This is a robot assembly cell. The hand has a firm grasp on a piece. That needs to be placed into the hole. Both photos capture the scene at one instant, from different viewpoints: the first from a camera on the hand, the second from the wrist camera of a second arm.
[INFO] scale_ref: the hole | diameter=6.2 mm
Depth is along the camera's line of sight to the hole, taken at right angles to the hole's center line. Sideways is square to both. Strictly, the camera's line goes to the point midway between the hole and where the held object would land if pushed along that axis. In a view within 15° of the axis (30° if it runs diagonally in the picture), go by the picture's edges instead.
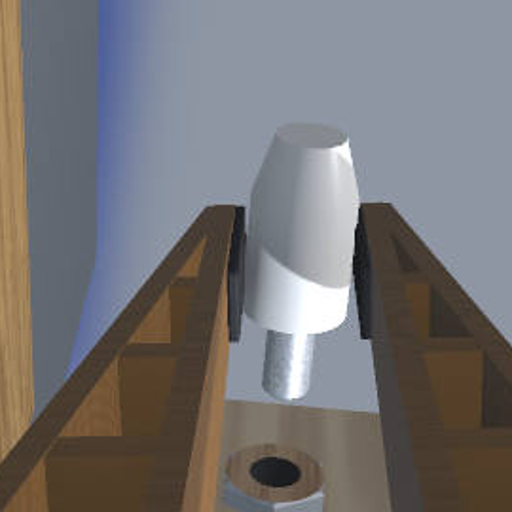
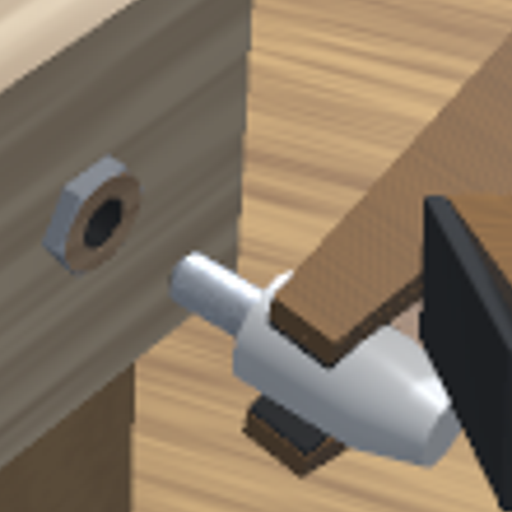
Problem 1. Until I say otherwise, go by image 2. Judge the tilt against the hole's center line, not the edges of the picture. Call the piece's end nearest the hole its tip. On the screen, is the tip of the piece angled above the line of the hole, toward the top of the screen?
No
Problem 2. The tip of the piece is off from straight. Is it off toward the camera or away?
toward
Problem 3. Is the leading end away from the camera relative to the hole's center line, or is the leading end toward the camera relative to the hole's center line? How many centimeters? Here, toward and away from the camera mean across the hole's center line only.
0.00 cm
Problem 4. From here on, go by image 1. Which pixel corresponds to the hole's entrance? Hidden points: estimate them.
[275, 472]
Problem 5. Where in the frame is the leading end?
[284, 391]
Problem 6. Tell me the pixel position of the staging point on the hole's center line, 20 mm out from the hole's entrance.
[293, 316]
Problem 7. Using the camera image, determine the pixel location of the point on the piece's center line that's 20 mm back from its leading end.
[301, 234]
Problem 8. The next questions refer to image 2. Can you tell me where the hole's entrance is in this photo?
[103, 223]
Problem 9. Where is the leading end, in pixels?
[180, 273]
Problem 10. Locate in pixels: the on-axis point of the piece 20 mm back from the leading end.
[343, 370]
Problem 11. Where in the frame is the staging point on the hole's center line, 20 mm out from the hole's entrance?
[252, 320]
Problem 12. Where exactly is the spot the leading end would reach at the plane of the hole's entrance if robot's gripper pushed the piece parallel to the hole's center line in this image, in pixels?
[103, 223]
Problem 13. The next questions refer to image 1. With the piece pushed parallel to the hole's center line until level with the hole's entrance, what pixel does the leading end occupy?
[275, 472]
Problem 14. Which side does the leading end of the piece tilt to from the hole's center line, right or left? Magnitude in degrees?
Right, 1°
